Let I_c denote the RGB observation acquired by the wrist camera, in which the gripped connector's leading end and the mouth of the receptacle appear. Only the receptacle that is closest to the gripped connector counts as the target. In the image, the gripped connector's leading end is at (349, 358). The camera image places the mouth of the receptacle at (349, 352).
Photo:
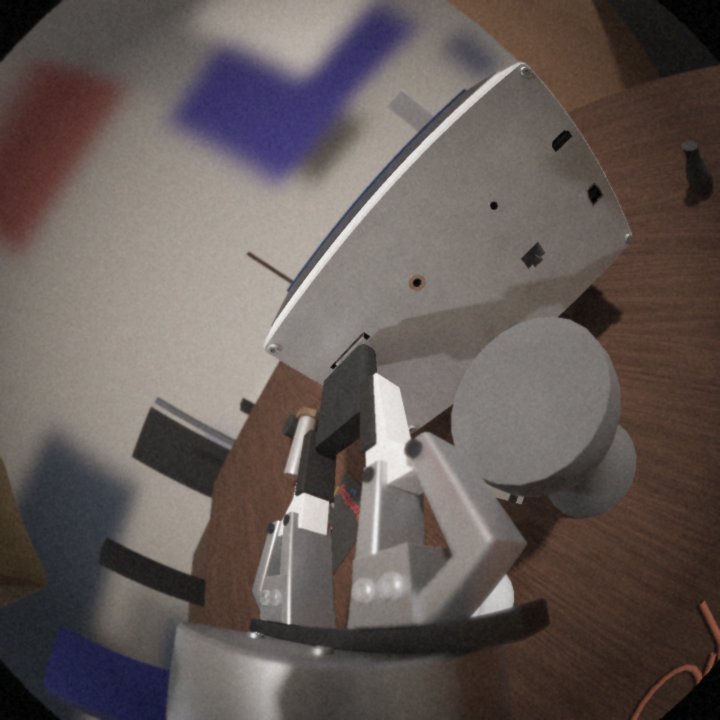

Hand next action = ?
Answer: It's lined up and straight, so push it straight in.

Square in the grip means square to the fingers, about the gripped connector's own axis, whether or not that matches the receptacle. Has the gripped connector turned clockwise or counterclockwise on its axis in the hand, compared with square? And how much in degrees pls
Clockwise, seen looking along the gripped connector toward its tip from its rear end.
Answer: 0 deg
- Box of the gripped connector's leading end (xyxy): [329, 337, 370, 376]
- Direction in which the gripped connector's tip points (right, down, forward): [0.00, -0.61, 0.80]
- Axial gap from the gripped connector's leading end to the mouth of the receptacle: 5.0 mm
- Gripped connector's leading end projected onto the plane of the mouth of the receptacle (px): (349, 352)
